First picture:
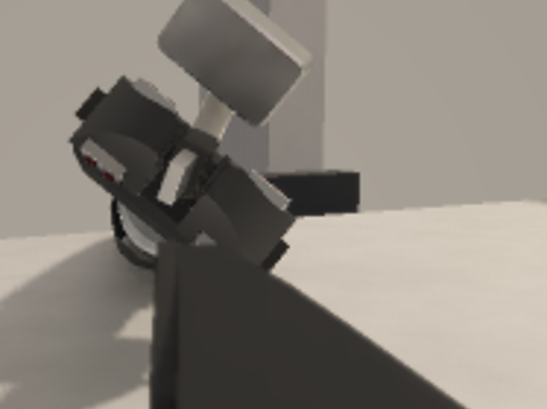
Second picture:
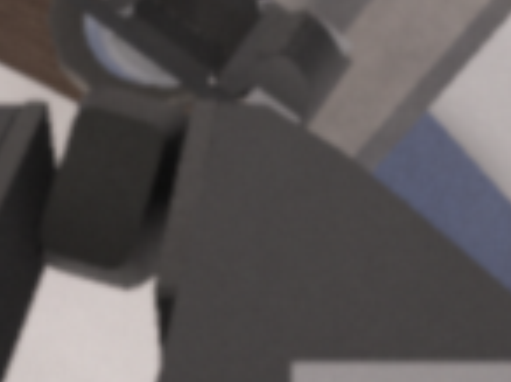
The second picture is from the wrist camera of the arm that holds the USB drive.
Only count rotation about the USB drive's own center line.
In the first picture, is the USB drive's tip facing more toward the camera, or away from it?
Toward
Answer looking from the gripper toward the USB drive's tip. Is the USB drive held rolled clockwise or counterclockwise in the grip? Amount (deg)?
16° clockwise
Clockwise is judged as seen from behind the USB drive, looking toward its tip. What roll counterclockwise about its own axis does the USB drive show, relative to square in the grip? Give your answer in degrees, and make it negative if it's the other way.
-16
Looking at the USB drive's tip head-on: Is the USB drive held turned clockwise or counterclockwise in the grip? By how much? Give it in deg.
16° counterclockwise
